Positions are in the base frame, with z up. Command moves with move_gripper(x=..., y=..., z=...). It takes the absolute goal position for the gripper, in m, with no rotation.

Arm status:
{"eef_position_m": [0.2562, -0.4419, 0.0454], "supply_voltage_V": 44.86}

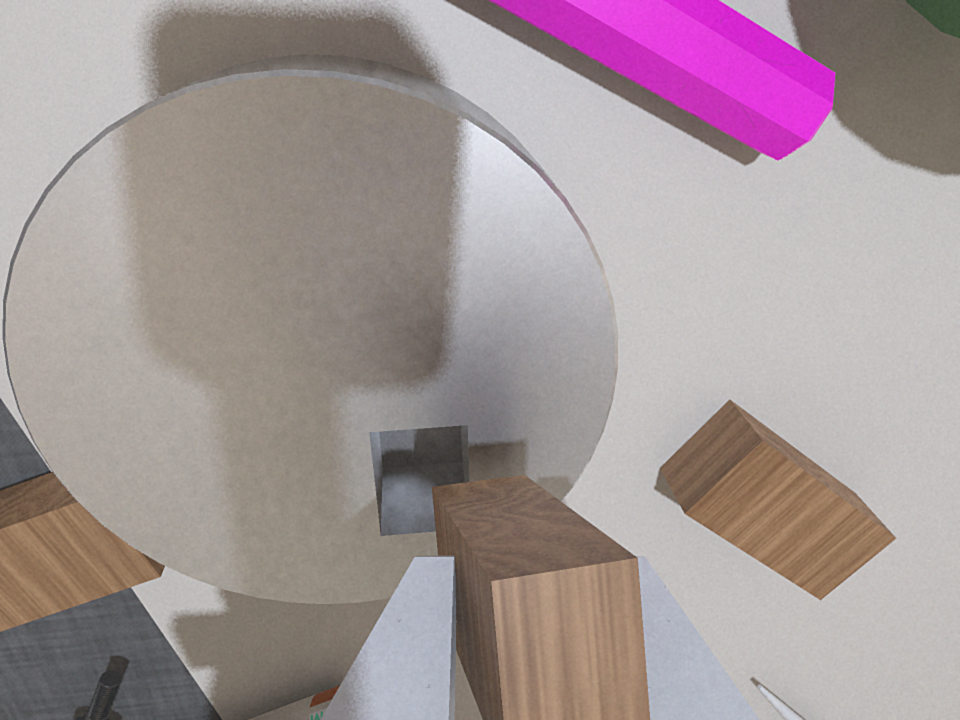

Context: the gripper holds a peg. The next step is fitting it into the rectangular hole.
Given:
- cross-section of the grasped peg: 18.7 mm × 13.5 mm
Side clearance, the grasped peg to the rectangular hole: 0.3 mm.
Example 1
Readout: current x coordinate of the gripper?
0.2562
